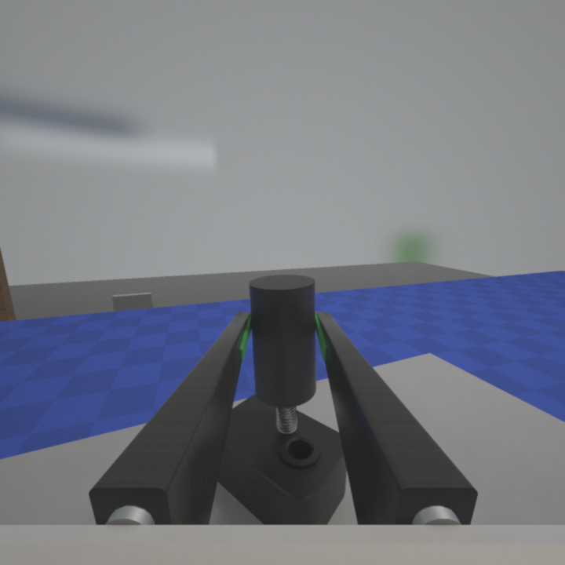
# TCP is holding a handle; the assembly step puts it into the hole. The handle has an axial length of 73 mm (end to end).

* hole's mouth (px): [299, 447]
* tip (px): [286, 426]
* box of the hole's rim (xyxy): [287, 438, 311, 457]
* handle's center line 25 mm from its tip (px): [285, 380]
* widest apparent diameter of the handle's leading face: 20 px
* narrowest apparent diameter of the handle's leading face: 15 px
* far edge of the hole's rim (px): [299, 438]
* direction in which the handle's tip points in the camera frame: [0.03, 0.98, 0.22]
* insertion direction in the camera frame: [0.00, 0.98, 0.22]
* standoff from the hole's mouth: 1 mm
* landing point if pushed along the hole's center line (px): [286, 428]
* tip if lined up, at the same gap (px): [299, 445]
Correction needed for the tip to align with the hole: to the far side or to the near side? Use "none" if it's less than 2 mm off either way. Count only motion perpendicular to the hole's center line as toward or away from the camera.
near side
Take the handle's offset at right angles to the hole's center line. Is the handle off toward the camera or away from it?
away
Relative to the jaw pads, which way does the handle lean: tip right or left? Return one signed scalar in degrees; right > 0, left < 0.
2
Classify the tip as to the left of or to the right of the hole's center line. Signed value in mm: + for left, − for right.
6
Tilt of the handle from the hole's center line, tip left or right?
right
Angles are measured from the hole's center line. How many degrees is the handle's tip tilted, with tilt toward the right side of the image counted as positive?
2°
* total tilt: 2°
